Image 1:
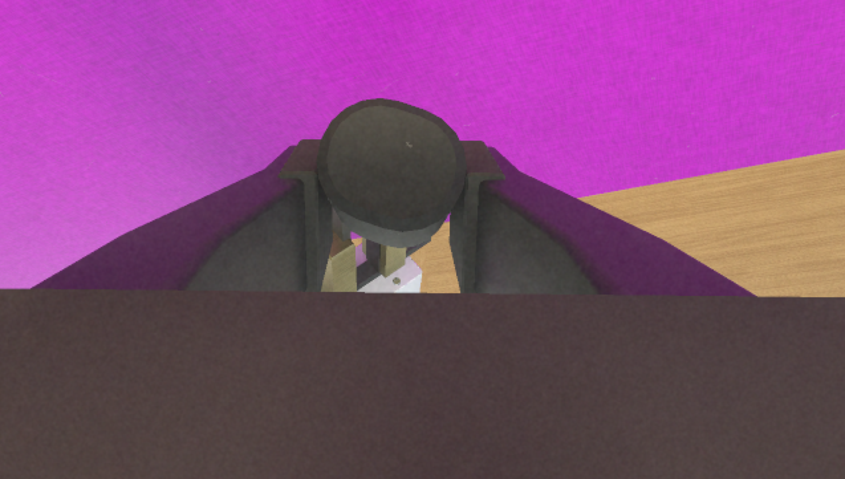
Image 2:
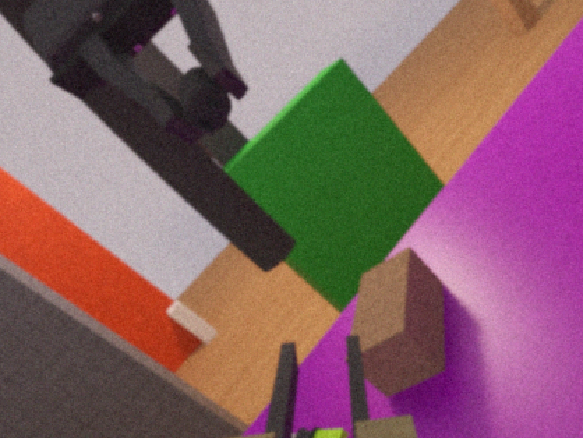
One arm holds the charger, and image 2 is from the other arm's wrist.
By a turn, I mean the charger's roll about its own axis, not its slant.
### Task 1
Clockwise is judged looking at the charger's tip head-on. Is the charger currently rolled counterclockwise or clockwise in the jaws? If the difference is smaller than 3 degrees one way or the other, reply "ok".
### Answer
Counterclockwise
